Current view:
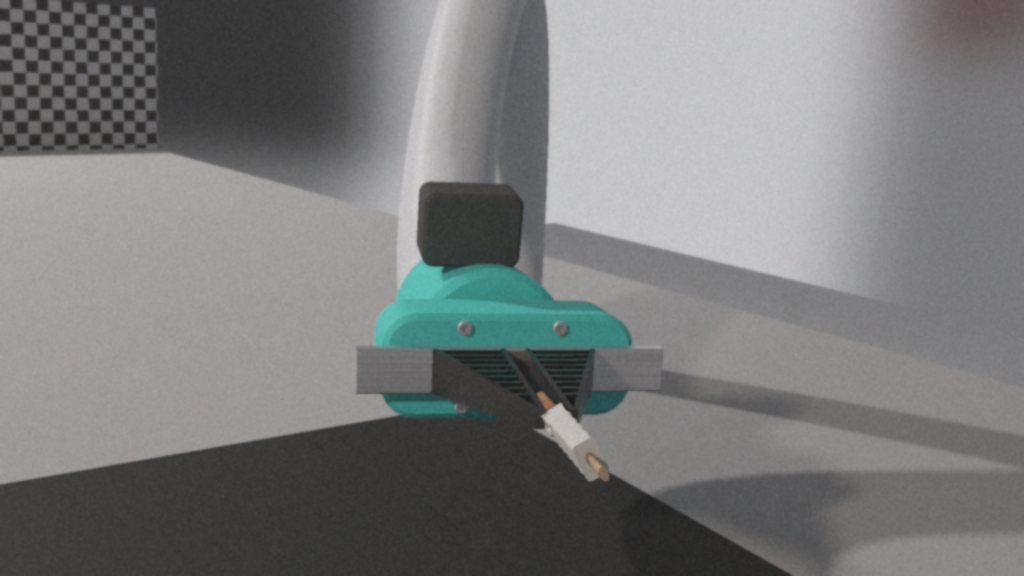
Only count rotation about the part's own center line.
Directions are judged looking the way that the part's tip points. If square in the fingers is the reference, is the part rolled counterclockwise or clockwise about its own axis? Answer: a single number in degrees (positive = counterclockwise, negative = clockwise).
-30
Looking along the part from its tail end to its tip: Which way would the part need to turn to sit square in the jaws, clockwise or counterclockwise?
counterclockwise
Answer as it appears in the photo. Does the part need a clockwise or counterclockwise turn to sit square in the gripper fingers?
clockwise
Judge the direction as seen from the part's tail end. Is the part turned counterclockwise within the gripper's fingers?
no
